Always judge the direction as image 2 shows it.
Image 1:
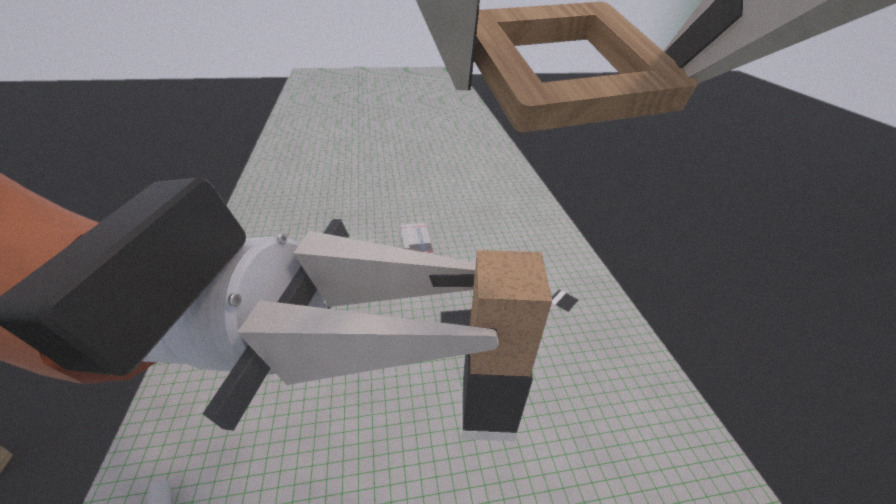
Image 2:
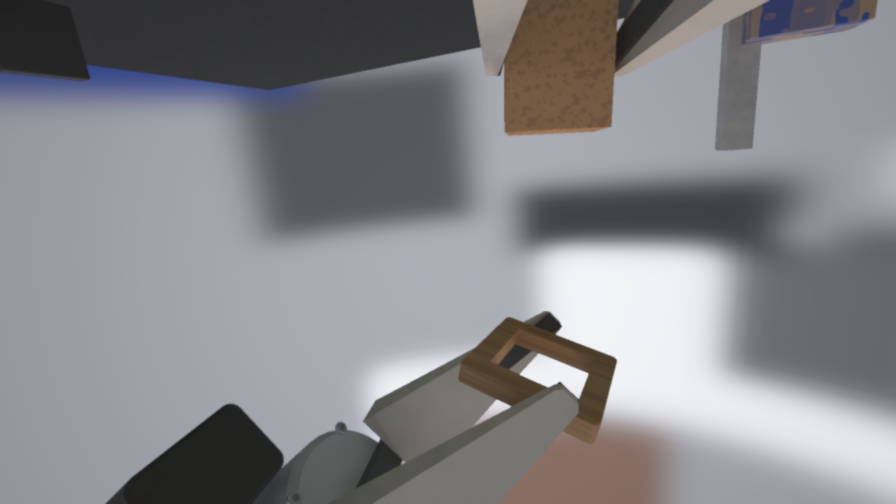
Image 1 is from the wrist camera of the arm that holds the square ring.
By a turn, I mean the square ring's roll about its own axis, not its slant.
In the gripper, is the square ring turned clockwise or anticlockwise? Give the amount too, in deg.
Clockwise, 18°

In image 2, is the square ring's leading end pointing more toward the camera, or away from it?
Toward

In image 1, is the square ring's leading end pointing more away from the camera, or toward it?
Away

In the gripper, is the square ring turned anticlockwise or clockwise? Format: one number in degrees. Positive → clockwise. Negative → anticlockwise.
18
